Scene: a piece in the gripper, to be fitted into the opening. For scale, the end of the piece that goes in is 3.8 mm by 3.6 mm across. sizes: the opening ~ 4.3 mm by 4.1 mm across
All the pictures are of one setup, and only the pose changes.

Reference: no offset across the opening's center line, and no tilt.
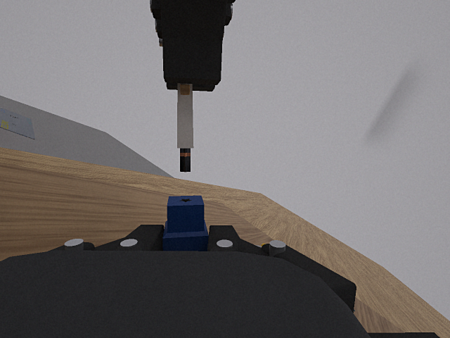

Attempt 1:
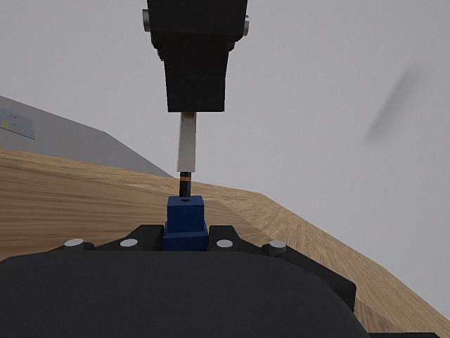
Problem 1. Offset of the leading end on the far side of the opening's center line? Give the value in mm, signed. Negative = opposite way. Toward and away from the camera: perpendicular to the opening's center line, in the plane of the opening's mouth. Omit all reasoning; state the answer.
-6

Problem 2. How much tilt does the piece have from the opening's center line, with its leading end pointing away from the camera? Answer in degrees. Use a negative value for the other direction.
-10

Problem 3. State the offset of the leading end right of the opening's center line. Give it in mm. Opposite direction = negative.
0

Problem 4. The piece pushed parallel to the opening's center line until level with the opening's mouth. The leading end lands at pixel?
(184, 205)

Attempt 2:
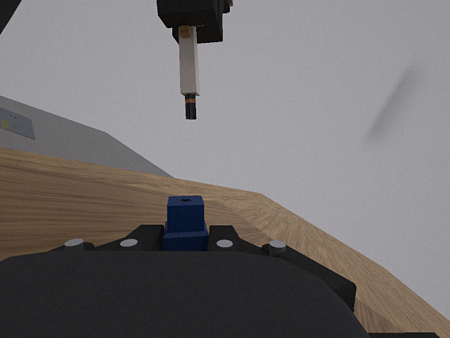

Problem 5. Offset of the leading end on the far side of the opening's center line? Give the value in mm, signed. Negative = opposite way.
0

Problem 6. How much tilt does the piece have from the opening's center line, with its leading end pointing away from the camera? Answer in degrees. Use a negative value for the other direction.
-4

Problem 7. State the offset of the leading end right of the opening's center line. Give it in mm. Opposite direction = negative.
2

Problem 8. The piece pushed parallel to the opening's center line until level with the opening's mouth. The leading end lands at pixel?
(191, 199)

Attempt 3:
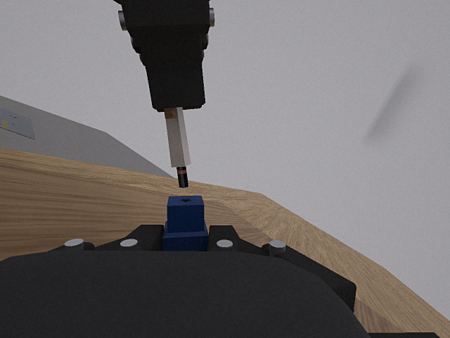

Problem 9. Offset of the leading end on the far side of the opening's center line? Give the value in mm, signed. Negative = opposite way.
7

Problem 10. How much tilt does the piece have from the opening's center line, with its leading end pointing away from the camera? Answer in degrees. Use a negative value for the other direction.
1

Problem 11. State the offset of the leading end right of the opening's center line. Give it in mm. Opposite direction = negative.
0

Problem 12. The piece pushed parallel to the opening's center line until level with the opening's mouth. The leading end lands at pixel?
(184, 195)

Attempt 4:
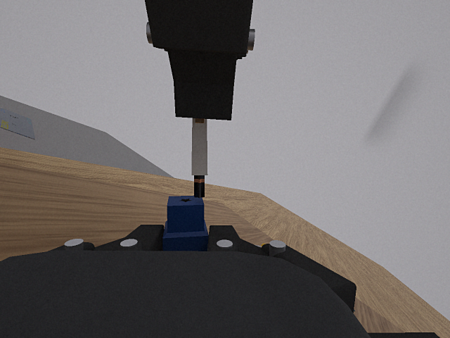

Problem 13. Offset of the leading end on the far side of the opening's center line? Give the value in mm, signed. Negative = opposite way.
-1

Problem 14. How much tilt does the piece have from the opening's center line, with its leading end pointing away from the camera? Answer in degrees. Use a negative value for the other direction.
0

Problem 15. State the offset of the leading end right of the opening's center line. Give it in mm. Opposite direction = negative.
5

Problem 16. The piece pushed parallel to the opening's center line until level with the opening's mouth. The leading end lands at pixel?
(199, 200)

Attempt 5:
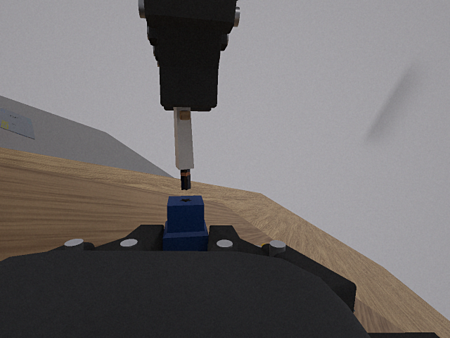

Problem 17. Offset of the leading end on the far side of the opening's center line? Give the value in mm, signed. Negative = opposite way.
5

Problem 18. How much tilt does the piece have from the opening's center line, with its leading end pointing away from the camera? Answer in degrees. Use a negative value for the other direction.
6

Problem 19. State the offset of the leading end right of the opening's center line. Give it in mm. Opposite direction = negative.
0

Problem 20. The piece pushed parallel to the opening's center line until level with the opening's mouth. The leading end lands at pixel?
(185, 196)

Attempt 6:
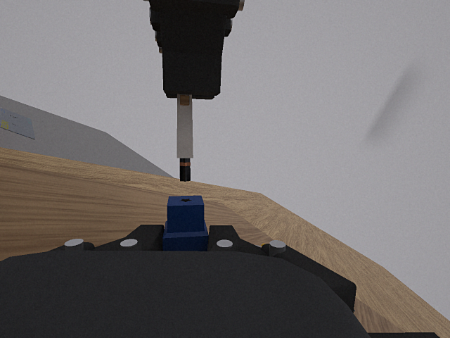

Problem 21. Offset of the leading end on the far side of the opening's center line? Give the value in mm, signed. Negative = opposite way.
0

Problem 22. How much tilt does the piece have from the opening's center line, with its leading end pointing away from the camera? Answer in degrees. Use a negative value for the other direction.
0

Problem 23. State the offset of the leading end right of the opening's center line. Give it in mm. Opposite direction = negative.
0

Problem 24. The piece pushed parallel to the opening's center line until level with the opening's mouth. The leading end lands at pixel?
(185, 200)

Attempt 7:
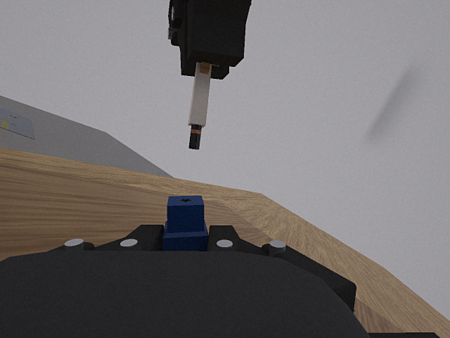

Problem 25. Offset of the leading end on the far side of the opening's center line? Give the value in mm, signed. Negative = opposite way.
0

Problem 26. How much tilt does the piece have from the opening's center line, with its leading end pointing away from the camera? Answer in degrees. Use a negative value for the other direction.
-7

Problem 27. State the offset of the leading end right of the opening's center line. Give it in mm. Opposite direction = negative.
3

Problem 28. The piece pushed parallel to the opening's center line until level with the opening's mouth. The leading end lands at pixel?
(193, 200)
